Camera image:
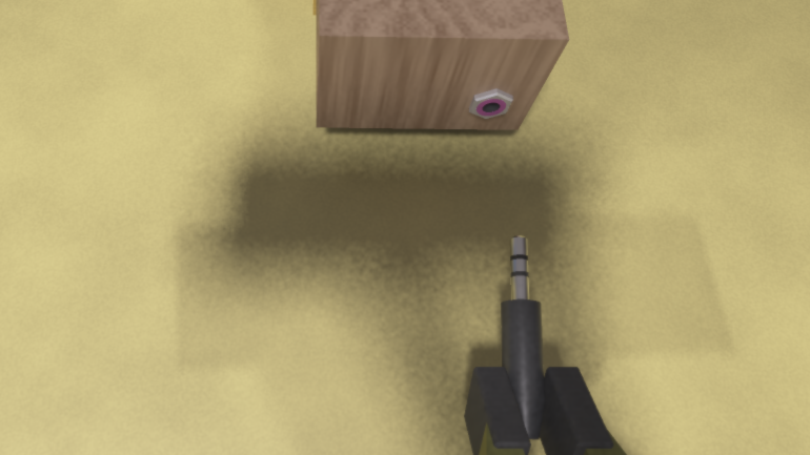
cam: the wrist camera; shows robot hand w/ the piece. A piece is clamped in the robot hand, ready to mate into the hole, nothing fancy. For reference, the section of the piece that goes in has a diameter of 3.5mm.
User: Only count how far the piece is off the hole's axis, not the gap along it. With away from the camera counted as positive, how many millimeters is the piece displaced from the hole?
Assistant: 0.9 mm
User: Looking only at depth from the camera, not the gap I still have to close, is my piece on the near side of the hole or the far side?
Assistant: It's on the far side.
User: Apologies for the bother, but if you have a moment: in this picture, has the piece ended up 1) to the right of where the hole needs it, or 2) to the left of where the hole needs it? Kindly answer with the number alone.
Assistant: 1
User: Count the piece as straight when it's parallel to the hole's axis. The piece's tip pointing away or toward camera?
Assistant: toward
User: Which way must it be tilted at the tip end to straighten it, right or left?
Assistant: left
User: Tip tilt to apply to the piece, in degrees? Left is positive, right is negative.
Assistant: +5°
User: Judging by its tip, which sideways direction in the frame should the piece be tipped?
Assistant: Left
